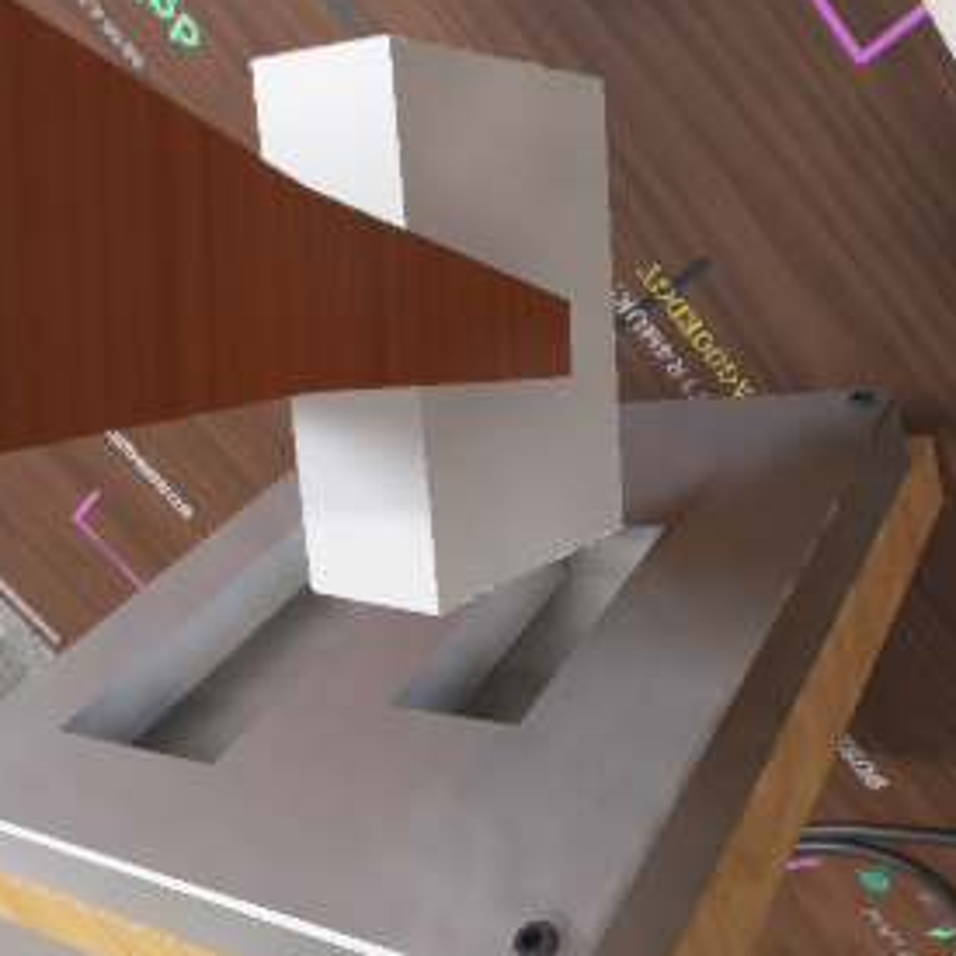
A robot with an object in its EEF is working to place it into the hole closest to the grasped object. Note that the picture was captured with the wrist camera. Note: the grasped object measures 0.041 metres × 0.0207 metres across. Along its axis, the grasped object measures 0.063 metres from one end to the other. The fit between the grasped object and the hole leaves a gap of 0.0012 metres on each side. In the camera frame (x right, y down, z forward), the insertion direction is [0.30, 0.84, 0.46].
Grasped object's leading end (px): [480, 558]
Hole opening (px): [534, 610]
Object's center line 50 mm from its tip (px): [451, 177]
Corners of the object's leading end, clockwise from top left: [312, 592], [511, 515], [623, 528], [438, 616]
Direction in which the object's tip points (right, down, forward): [0.04, 0.97, 0.22]
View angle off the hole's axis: 58 deg
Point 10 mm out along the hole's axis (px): [510, 555]
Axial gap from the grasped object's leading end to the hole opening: 13.7 mm
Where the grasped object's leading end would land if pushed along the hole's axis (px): [515, 634]
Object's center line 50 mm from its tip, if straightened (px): [321, 207]
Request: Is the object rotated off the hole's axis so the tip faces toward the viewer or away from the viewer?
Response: Toward
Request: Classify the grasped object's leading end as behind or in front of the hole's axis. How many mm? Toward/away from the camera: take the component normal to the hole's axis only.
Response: In front, 3.8 mm
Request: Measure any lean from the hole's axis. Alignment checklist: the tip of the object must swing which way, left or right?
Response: right
